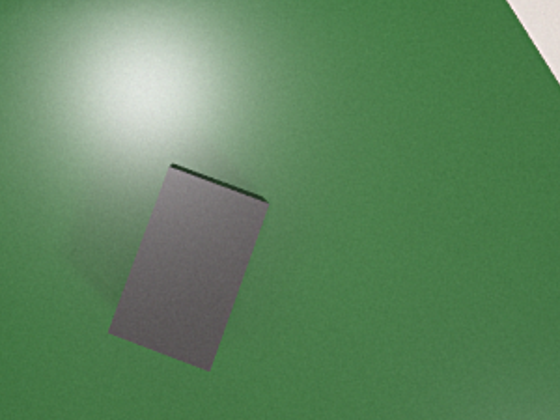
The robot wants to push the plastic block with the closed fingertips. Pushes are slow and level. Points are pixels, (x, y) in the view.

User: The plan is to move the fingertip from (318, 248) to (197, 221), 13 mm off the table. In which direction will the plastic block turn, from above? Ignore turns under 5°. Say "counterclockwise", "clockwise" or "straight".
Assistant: counterclockwise
